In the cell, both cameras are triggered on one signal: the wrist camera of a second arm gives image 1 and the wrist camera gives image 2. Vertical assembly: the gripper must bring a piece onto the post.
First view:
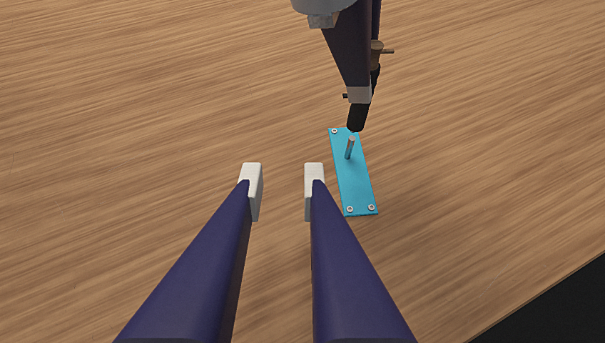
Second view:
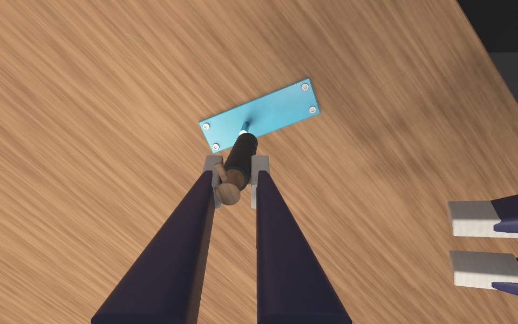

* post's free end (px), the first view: [352, 138]
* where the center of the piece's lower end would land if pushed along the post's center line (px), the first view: [350, 141]
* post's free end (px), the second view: [243, 134]
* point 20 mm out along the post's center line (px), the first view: [356, 122]
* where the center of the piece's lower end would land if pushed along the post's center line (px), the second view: [249, 134]
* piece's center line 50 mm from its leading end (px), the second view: [236, 172]
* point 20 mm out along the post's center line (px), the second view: [240, 142]
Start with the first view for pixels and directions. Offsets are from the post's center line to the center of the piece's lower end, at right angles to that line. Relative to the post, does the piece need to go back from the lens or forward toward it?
Back from the lens, 4 mm.
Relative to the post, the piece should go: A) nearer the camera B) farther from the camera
B
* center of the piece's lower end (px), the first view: [354, 125]
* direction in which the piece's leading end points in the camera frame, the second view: [0.08, -0.36, 0.93]
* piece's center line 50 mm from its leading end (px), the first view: [367, 75]
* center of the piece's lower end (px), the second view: [247, 143]
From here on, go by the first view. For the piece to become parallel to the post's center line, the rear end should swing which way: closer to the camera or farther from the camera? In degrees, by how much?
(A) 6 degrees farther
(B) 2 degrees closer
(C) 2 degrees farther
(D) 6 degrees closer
B
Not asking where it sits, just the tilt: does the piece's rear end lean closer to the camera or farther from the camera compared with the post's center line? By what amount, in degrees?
farther, 2 degrees
